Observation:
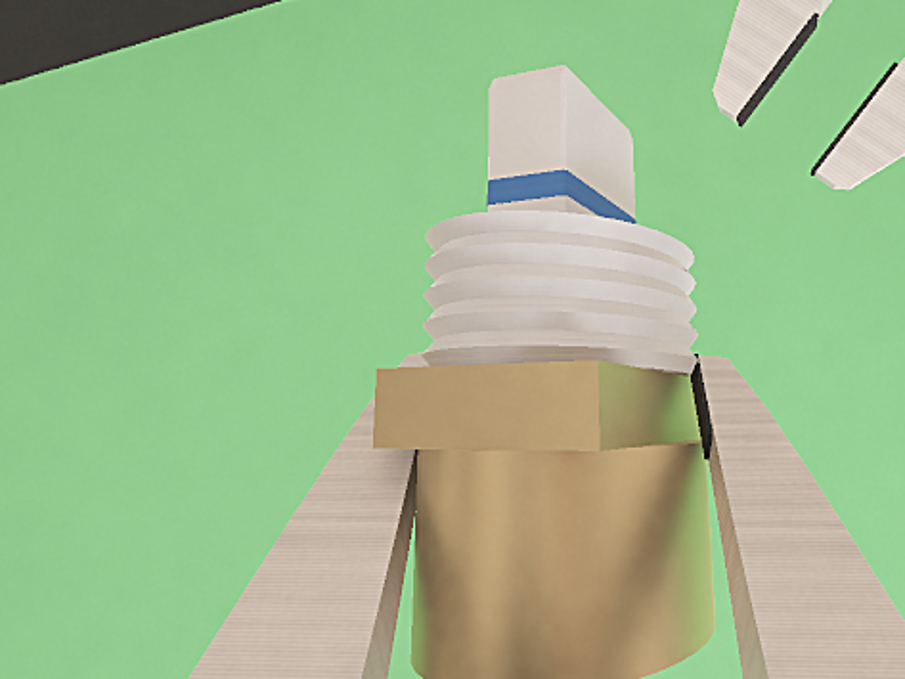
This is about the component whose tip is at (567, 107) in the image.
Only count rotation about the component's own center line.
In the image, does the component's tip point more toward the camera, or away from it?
Away
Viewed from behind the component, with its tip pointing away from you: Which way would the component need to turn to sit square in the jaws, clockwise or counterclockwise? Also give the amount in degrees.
Clockwise, 23°
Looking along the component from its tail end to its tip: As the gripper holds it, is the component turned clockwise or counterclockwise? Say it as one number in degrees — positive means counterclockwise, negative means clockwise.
23
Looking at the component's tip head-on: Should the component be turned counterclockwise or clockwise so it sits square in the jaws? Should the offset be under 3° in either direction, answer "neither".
Counterclockwise
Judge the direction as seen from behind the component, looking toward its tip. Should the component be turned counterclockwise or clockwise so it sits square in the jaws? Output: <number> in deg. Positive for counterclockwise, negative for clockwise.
-23
